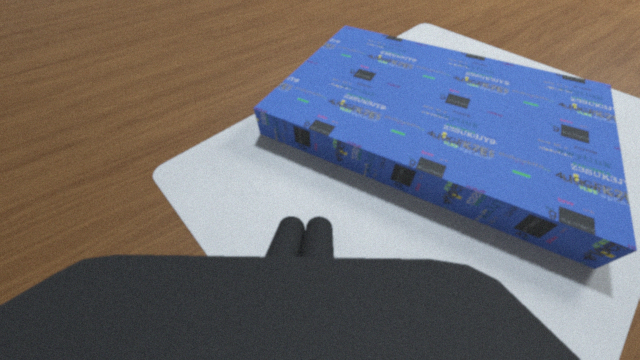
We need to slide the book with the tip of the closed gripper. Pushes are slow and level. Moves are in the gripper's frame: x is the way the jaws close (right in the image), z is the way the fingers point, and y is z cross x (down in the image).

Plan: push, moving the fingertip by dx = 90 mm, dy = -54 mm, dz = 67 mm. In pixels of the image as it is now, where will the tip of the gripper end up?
(446, 116)

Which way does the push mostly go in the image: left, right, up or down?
right

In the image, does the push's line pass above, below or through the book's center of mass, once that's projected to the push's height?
Below it

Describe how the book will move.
It slides, and turns counterclockwise by about 15° (seen from above).

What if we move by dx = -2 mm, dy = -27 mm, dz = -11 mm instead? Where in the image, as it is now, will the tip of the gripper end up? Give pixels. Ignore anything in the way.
(299, 184)

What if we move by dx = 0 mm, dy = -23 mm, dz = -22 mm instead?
(300, 201)

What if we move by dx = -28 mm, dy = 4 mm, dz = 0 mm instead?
(248, 239)

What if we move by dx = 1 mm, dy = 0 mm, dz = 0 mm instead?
(308, 232)

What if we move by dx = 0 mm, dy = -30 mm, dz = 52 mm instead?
(311, 155)

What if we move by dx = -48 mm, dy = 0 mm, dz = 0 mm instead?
(207, 230)
